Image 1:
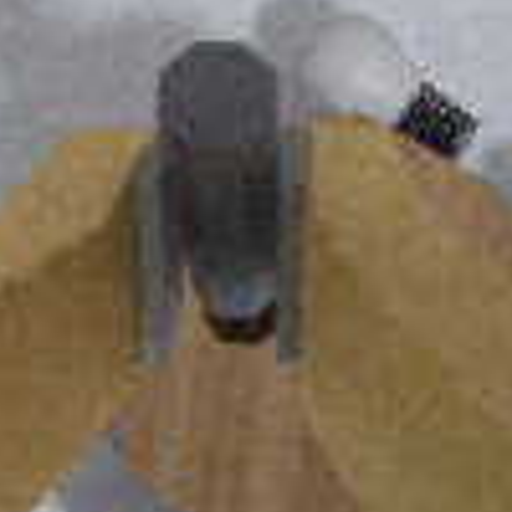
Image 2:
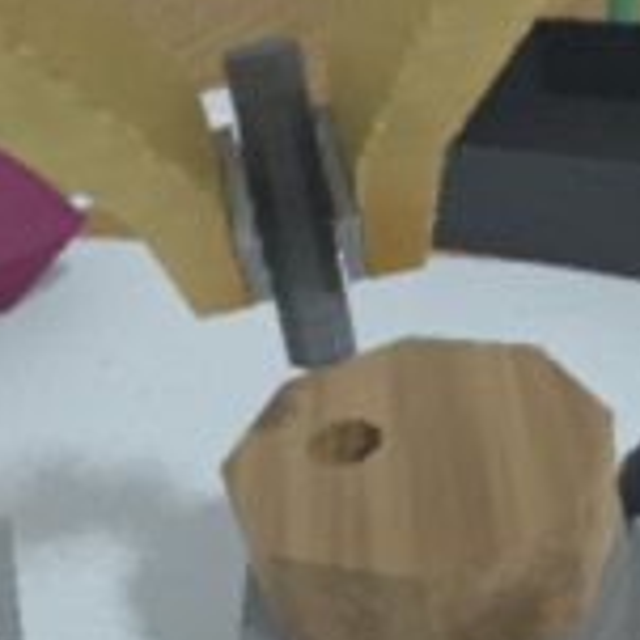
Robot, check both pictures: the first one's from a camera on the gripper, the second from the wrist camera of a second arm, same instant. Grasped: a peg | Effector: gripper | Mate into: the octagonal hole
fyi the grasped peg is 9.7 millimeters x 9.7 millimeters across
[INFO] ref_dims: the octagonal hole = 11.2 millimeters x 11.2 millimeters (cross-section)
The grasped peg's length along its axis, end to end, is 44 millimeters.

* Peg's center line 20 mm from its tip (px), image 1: x=230, y=206

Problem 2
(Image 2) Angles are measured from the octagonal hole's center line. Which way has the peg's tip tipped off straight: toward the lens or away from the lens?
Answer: Toward the lens, by 5°.

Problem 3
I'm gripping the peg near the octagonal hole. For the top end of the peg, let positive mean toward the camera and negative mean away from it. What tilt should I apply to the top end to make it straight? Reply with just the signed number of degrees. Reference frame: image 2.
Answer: 5
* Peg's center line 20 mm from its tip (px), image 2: x=294, y=220
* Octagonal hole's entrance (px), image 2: x=343, y=442
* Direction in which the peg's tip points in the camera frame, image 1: [-0.05, 0.47, 0.88]
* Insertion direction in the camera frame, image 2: [0.14, 0.76, 0.63]
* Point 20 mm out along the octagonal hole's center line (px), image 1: x=237, y=256
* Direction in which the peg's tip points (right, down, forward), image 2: [0.14, 0.81, 0.57]
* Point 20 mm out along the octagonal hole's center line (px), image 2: x=317, y=328
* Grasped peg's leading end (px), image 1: x=237, y=275
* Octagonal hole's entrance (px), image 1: x=246, y=300

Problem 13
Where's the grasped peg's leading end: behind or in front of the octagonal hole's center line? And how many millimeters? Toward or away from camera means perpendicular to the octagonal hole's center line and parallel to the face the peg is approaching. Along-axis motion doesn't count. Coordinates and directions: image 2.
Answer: 1 mm in front

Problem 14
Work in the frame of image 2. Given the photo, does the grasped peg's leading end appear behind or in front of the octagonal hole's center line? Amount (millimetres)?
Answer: 1 mm in front
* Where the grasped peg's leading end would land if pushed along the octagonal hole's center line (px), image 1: x=245, y=310
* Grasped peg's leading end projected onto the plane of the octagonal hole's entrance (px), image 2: x=343, y=447
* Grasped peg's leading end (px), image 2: x=322, y=352

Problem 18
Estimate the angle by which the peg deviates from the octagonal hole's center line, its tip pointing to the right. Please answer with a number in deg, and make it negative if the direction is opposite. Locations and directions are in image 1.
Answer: -1

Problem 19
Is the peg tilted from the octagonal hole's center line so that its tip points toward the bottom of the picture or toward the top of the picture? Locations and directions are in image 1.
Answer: Down

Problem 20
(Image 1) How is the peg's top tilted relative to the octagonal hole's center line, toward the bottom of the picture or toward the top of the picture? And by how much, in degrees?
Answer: 5° up

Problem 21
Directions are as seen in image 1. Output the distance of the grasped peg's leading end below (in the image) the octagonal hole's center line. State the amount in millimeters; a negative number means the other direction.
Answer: 1
